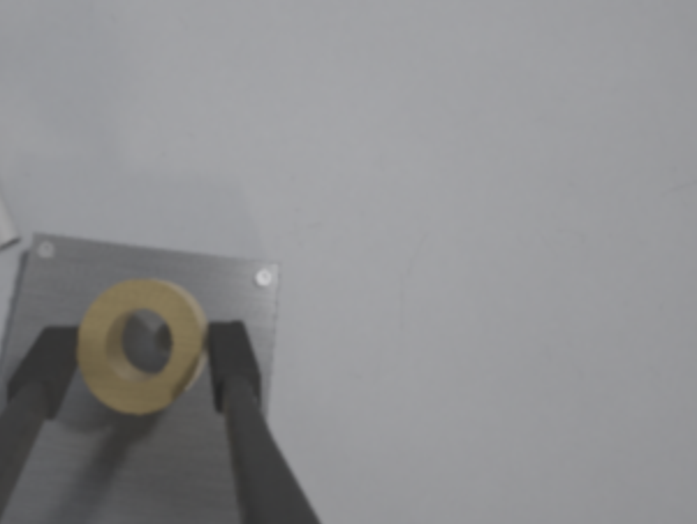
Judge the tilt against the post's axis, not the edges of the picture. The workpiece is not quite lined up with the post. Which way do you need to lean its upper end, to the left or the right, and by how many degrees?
To the right, 9°

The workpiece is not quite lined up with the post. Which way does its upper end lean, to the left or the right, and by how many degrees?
To the left, 9°

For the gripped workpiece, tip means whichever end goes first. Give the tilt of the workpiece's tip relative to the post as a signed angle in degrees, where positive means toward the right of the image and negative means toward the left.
+9°

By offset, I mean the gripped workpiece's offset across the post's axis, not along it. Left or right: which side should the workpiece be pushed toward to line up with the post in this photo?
right

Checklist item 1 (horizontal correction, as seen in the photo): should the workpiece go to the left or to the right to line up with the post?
Right

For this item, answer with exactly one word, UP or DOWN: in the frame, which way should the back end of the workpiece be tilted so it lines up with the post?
UP

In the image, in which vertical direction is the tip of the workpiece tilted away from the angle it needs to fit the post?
Up

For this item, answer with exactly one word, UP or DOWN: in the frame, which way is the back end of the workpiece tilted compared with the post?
DOWN
